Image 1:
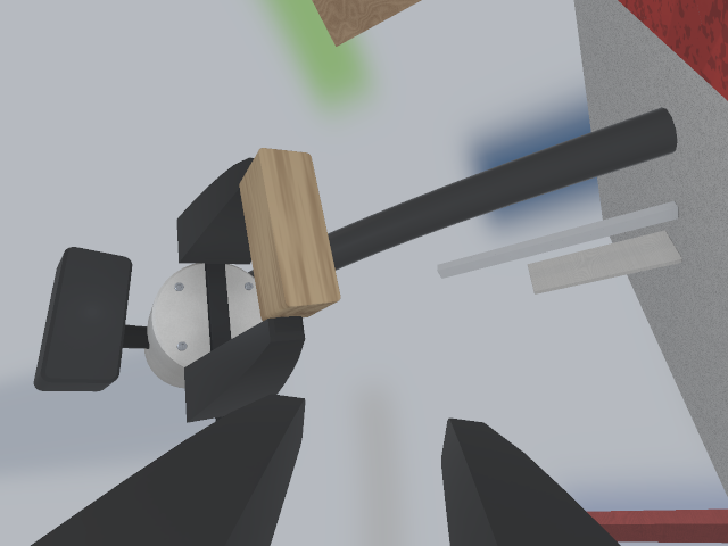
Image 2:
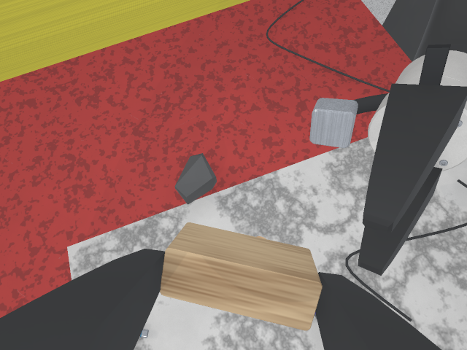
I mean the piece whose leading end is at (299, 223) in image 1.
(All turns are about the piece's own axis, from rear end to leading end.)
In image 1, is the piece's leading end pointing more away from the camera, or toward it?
toward

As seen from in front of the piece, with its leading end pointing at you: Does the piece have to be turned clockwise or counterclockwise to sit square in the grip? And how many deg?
clockwise, 4°

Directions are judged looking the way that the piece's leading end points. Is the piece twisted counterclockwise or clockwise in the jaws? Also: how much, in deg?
clockwise, 4°

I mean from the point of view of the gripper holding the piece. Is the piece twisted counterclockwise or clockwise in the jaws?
clockwise
